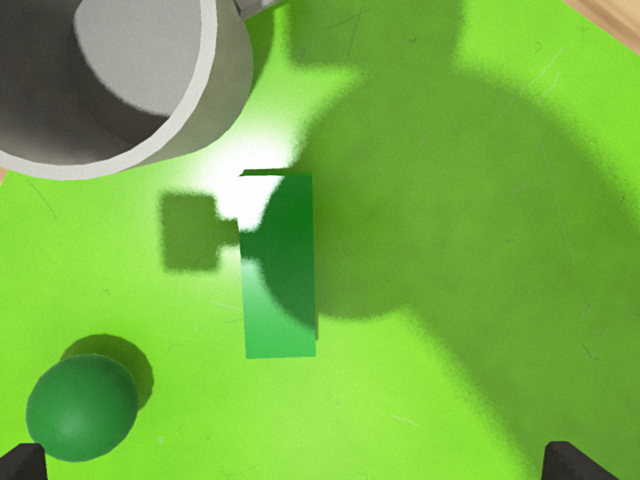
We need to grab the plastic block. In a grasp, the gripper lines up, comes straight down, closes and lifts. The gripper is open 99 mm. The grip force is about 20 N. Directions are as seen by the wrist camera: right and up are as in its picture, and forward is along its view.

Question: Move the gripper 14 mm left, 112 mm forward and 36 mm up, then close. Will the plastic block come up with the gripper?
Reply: Yes.

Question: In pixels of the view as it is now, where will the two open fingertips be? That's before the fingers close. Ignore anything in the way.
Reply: (156, 264) and (394, 266)

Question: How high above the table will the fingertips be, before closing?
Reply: 8 mm
